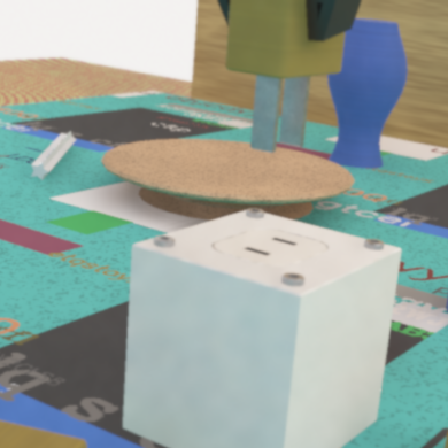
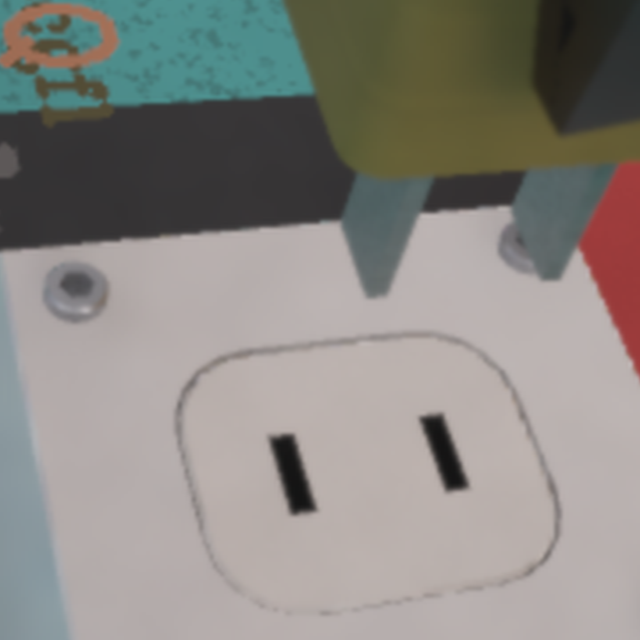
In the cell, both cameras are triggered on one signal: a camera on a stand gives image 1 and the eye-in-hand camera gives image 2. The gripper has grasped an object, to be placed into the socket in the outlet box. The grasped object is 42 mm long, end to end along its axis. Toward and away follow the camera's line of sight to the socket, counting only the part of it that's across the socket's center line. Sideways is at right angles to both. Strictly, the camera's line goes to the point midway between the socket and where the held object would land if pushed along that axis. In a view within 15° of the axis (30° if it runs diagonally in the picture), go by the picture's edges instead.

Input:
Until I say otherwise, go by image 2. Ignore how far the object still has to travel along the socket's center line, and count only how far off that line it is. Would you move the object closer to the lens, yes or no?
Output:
Yes
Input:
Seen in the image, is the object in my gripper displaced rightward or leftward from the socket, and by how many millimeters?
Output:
Leftward, 0.6 mm
